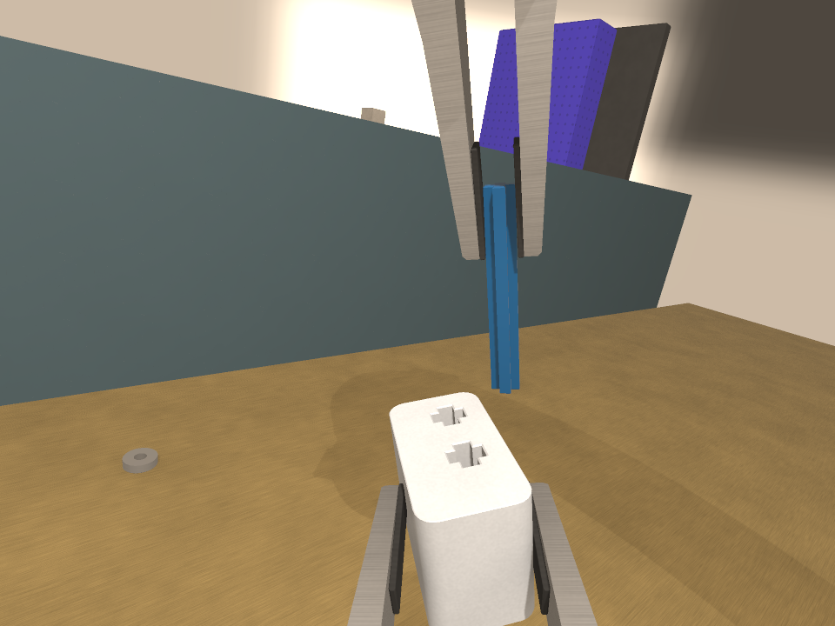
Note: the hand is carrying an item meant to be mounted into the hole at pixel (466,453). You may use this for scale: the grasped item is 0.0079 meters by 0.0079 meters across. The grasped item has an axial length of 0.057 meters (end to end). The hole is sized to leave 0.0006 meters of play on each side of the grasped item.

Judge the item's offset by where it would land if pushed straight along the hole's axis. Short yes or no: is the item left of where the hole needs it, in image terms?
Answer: No

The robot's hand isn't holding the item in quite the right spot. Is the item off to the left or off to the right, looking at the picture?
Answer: It's off to the right.

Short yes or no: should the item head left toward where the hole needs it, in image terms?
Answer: Yes

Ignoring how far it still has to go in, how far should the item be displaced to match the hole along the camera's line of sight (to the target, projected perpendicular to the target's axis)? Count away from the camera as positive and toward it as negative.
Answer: -27.7 mm

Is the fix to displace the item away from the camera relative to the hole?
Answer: No

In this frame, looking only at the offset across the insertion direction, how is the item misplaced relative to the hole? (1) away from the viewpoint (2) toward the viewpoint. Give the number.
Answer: 1

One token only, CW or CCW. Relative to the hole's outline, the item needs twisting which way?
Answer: CCW
